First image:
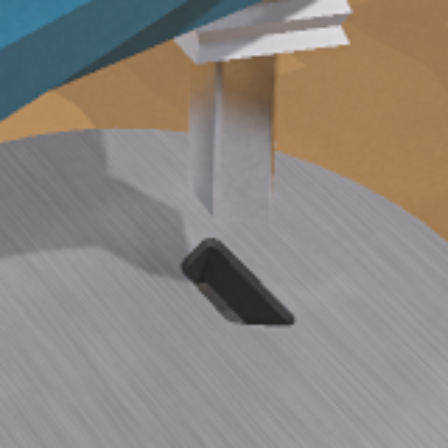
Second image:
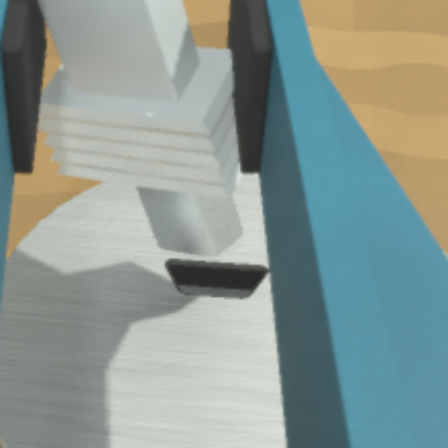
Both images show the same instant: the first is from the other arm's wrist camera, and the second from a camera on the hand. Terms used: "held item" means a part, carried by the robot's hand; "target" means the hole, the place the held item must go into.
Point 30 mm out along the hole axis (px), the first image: [283, 52]
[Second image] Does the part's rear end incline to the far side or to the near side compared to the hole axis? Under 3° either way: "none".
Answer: none
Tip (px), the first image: [225, 199]
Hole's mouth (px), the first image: [230, 286]
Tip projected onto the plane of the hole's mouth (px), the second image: [191, 277]
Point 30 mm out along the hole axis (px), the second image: [226, 149]
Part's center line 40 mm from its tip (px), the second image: [124, 43]
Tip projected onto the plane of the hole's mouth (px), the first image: [211, 265]
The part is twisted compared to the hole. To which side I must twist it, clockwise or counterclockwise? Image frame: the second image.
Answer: Counterclockwise
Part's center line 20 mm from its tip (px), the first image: [229, 19]
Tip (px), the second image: [193, 240]
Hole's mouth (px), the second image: [215, 279]
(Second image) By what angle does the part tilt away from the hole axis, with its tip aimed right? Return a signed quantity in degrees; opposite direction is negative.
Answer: +15
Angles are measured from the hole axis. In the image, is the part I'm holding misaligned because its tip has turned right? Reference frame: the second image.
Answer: Yes
